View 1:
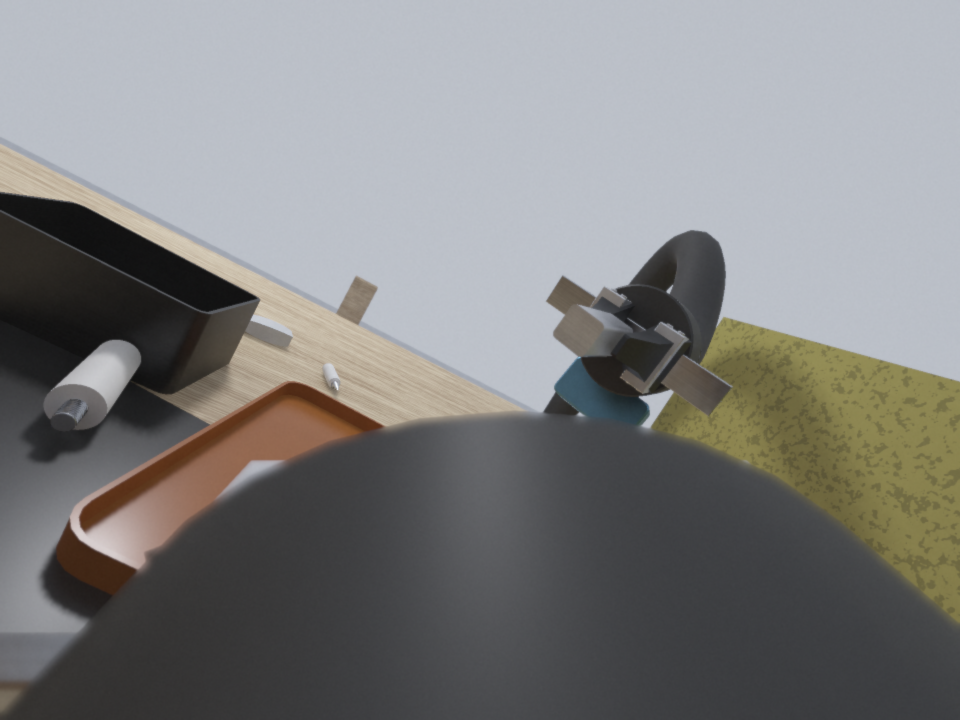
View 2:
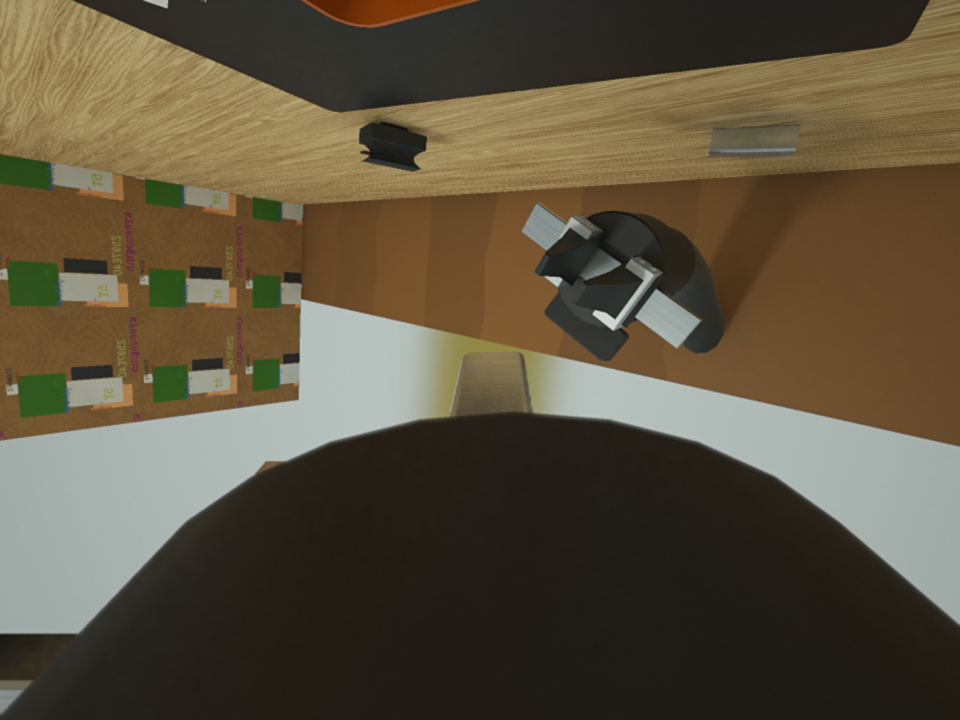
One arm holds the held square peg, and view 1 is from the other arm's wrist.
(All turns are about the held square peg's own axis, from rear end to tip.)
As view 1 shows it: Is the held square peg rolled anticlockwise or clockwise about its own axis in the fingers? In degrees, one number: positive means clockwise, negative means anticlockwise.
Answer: +2.4
